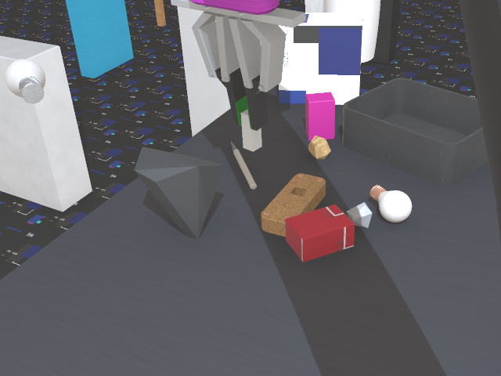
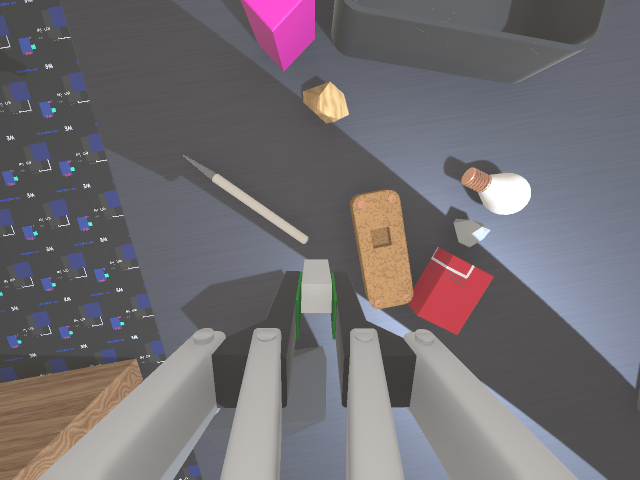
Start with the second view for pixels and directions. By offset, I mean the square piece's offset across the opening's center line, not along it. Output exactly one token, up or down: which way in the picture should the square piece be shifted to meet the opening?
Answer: up

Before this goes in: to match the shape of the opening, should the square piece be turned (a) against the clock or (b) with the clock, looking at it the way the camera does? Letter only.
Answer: a

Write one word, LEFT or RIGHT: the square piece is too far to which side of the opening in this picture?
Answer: LEFT
